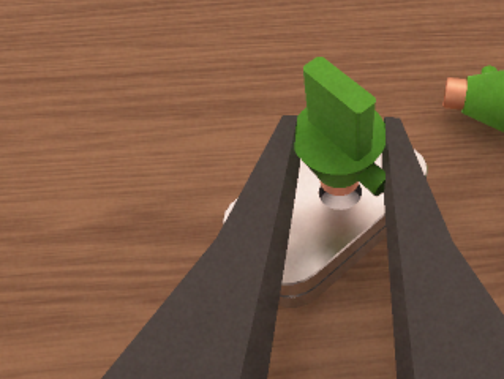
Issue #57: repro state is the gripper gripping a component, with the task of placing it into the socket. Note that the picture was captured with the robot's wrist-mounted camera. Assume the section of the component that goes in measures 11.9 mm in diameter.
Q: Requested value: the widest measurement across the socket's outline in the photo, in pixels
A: 43
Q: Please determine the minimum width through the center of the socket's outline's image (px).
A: 34
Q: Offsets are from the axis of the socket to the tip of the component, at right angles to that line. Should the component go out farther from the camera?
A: Yes
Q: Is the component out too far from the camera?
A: No
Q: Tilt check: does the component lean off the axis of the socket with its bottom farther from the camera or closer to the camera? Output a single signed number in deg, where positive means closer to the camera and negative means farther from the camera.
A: -10
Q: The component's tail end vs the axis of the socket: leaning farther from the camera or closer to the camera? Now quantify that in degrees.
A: 10° closer
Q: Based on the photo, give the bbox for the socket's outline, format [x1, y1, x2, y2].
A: [318, 175, 361, 209]
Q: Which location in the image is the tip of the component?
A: (339,179)
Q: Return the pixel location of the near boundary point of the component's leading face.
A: (340,196)
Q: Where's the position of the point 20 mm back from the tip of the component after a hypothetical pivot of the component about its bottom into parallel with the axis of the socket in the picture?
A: (338,131)
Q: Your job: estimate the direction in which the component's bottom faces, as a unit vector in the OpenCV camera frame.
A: [-0.02, 0.61, 0.80]
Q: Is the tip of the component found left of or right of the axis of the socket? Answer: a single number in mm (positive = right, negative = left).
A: -0.1
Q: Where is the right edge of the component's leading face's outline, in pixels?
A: (358,178)
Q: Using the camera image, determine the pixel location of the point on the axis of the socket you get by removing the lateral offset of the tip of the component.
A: (339,175)
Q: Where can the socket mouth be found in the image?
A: (340,191)
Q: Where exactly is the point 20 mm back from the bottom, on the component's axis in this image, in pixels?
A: (339,141)
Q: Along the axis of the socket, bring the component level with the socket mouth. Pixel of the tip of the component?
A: (340,195)
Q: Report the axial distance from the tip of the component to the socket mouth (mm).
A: 8.0
